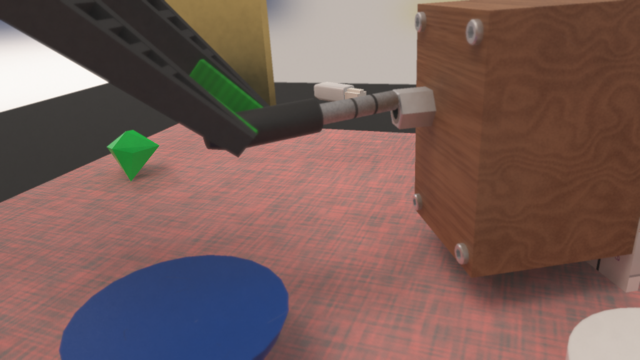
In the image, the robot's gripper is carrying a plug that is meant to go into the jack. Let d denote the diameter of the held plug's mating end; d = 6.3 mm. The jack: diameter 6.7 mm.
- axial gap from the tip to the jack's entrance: 1.1 mm
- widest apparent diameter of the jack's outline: 20 px
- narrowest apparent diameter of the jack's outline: 6 px
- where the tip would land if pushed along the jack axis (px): (398, 99)
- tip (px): (395, 99)
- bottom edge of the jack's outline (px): (395, 119)
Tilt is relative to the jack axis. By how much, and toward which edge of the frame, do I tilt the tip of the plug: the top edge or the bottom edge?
5° toward the bottom edge
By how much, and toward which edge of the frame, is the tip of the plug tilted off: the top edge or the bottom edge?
5° toward the top edge
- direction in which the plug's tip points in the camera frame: [0.88, -0.23, 0.42]
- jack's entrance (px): (395, 109)
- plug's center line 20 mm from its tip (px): (343, 110)
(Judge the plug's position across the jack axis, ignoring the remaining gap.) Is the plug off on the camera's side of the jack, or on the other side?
the camera's side
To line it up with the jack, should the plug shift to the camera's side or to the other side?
the other side
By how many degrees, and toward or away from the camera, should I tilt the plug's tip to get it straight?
19 degrees, toward the camera.
